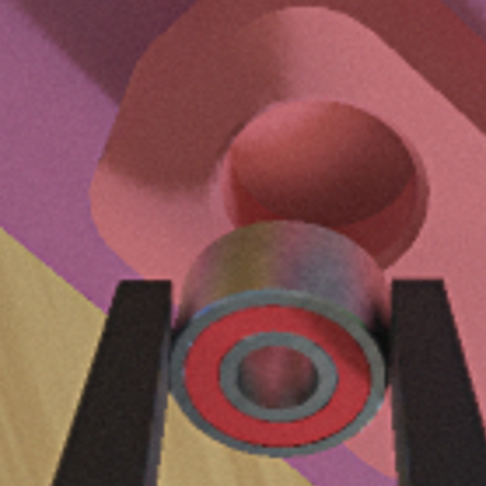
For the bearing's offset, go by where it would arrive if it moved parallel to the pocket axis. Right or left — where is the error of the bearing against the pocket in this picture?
Left
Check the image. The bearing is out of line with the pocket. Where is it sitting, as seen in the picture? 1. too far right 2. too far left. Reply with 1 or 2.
2
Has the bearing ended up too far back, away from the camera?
Yes
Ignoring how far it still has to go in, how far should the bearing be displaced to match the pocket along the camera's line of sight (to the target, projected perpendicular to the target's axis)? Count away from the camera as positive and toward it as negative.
-5 mm
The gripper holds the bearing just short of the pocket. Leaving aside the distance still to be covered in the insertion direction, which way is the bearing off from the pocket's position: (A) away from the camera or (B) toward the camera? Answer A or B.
A
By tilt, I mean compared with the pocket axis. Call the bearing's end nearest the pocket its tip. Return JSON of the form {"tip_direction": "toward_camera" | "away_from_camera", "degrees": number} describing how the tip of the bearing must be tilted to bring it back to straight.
{"tip_direction": "away_from_camera", "degrees": 6}
